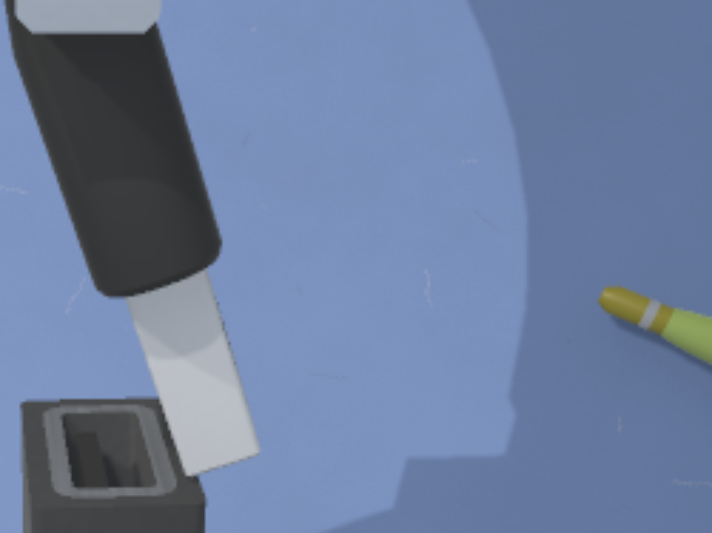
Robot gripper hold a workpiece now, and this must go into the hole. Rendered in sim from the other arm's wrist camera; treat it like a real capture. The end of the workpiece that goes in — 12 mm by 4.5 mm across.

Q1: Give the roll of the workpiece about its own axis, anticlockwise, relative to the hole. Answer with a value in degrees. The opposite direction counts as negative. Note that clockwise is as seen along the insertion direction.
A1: -3

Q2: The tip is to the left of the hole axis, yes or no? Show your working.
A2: Tip at x=215, y=427, hole at x=106, y=448
Gap along the axis ≈ 1.2 mm
Pushed straight in, it lands at x=214, y=446
Its miss has a component of 107.5 px to the right
Scale that way ≈ 16.49 px/mm
Offset = 107.5 / 16.49 = 6.5 mm
=> No

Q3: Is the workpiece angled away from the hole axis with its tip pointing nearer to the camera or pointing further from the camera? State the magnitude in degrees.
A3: 3° further

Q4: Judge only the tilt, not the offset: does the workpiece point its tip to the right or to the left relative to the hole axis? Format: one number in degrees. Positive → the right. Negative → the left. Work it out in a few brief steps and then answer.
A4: Tip at x=215, y=427
20 mm back along its center line: x=108, y=97
If it were straight, that would be at x=231, y=73
The difference has a component of 122.4 px to the left
At about 18.66 px/mm, that's 122.4 / 18.66 = 6.6 mm
Its tail end leans asin(6.6 / 20) = 19° that way, so its tip points to the right
=> +19
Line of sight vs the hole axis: 68°
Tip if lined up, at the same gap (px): x=106, y=428
